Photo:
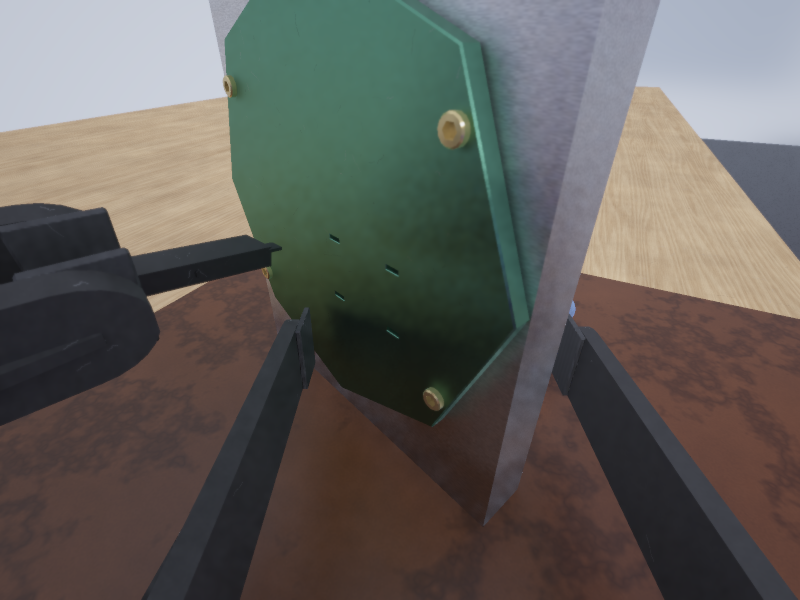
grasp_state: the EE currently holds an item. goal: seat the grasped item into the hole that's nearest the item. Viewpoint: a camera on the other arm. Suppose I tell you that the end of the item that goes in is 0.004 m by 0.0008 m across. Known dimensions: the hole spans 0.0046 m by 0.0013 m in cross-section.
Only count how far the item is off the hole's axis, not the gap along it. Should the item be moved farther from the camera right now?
Yes
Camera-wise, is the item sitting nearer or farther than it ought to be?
nearer
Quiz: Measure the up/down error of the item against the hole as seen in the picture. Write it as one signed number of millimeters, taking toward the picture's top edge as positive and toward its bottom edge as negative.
+2.8 mm
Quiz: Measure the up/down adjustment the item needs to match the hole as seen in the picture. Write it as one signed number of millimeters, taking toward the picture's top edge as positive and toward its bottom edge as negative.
-2.8 mm
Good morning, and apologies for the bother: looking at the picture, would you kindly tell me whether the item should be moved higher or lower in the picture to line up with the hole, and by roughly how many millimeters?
Lower, by 2.8 mm
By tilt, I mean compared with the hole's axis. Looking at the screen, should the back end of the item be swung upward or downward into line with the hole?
downward
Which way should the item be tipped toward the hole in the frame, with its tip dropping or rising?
rising
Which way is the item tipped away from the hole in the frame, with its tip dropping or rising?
dropping
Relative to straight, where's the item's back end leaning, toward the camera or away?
It's leaning toward the camera.
